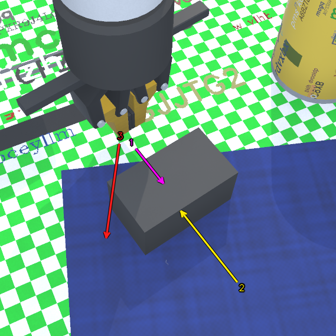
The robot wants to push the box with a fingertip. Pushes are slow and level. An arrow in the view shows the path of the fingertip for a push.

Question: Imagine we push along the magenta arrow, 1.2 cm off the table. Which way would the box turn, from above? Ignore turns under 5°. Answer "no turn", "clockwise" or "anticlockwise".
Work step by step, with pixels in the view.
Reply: The push goes from (136, 149) to (163, 182).
In the view, it goes mostly down.
The center of mass is at (172, 190). Projected to the push's height, it's at (171, 195).
The push's line passes through the center of mass.
Pushing down, through the center of mass, slides it with almost no turn.
Answer: no turn
